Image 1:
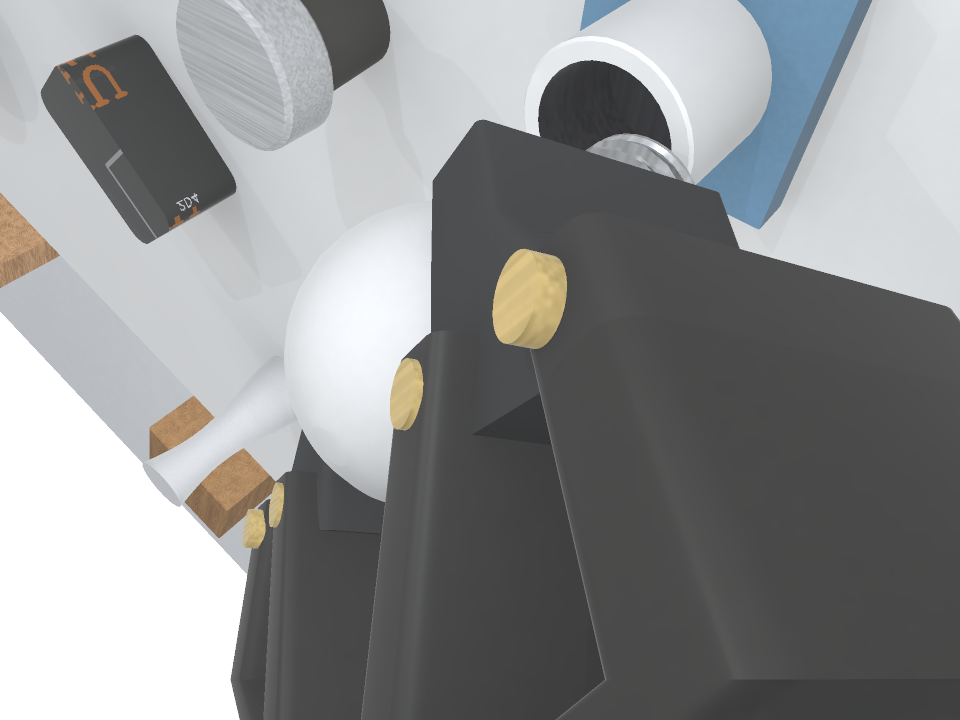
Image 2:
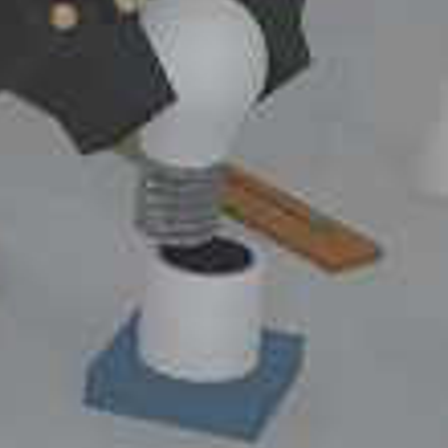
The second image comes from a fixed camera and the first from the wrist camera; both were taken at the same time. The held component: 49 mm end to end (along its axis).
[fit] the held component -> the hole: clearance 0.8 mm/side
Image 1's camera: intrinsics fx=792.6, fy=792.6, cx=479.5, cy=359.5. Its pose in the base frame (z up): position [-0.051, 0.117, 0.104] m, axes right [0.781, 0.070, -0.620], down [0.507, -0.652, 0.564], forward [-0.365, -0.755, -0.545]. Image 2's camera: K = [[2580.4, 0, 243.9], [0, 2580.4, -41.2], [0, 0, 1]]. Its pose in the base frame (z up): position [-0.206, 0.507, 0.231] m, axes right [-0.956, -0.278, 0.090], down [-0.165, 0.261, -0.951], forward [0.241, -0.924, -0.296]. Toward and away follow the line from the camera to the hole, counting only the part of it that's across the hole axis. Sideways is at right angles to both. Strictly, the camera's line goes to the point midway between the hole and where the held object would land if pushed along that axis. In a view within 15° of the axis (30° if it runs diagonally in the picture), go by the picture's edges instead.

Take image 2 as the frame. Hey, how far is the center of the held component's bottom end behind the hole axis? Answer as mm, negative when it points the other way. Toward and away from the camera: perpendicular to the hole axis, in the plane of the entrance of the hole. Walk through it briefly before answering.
Image 2: leading end at [175, 228], hole at [206, 254]
Image 1: leading end at [639, 199], hole at [601, 138]
Let g be the gap along the axis, d the offset away from image 2's camera, and s the offset to the right in image 2
s ≈ -6.5 mm
In image 2 it looks 4.4 mm out along the axis: 0.92 g + 0.4 d = 4.4
In image 1 it looks 8.3 mm across the axis (down is positive): 0.76 d - 0.65 s = 8.3
Solving: g = 2.5 mm, d = 5.4 mm
=> 5.4
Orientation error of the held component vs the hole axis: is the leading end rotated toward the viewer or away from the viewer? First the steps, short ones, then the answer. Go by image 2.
If it were straight, the held component would be seen about 67° from end-on
It's seen about 64° from end-on
Its back end leans 67 - 64 = 3° toward the viewer, so its leading end points away from the viewer
=> away
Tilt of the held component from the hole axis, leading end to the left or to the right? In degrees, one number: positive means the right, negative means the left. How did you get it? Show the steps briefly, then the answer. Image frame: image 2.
Leading end at [175, 228]
30 mm back along its center line: [189, 86]
If it were straight, that would be at [188, 84]
The difference has a component of 1.3 px to the right
At about 5.24 px/mm, that's 1.3 / 5.24 = 0.2 mm
Its back end leans asin(0.2 / 30) = 0° that way
=> 0
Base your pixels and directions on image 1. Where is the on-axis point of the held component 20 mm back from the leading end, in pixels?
[539, 279]
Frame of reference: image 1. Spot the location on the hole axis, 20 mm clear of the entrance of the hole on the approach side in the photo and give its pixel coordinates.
[500, 215]
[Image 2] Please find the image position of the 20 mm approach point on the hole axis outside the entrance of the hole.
[215, 158]
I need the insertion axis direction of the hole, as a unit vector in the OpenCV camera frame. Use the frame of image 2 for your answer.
[-0.09, 0.95, 0.30]
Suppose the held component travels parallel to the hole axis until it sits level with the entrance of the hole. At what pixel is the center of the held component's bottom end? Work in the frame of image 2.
[174, 240]
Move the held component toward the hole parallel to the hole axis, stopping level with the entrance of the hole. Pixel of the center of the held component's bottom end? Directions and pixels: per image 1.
[649, 189]
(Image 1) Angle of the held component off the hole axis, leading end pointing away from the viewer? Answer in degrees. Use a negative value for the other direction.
1
